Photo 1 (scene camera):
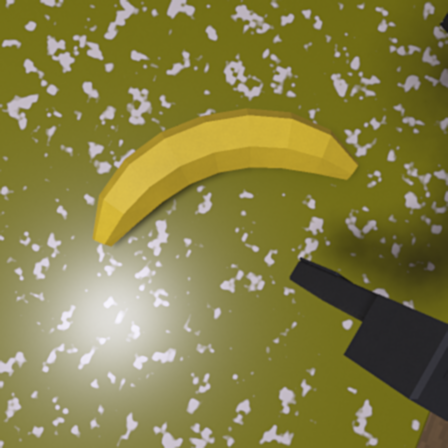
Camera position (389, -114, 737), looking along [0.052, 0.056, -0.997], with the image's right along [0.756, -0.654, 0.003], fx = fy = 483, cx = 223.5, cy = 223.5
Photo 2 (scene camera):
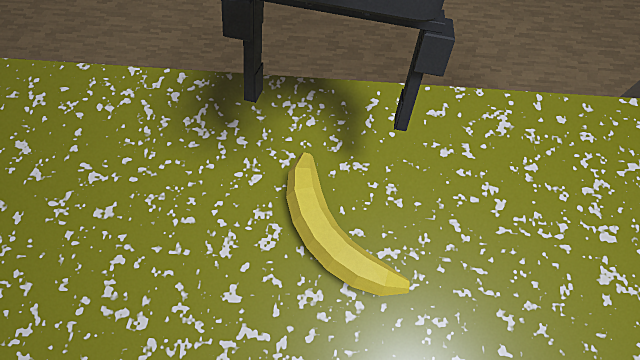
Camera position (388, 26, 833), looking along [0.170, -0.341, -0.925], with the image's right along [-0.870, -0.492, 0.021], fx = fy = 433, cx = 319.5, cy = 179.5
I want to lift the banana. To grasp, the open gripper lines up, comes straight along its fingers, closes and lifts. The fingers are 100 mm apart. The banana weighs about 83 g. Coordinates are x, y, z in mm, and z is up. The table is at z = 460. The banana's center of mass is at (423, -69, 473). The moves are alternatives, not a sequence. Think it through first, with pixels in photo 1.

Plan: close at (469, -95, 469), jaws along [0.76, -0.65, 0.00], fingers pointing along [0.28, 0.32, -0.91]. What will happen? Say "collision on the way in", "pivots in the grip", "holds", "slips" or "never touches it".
Open fingertips: (217, 142) and (395, 142)
Their height above the table: 9 mm
Way in: a finger hits the banana at (201, 157).
Answer: collision on the way in

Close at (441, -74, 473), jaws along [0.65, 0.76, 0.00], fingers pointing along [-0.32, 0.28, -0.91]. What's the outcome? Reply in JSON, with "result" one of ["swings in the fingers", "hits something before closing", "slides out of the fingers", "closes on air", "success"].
Open fingertips: (245, 57) and (246, 235)
Their height above the table: 13 mm
Way in: clear.
The fingers overlap it by 20 mm from their tips.
Width at the pads: 33 mm
Once gripped, the pads press on it head-on.
Weight: about 83 g
Center of mass: (214, 158)
The pads can hold that.
Answer: {"result": "success"}
